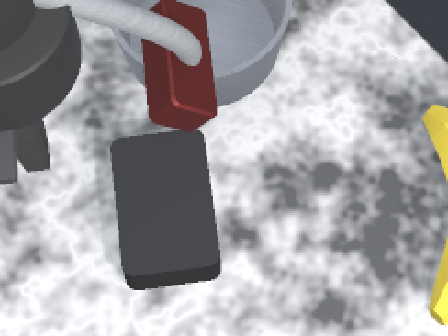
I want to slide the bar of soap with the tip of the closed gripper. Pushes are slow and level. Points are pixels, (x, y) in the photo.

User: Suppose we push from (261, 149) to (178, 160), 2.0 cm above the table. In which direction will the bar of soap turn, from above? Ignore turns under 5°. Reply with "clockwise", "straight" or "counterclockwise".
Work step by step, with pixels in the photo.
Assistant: In the photo, it goes mostly left.
The center of mass is at (165, 208). Projected to the push's height, it's at (164, 203).
The push's line passes above the center of mass.
Pushing left, above the center of mass, turns it counterclockwise.
Answer: counterclockwise
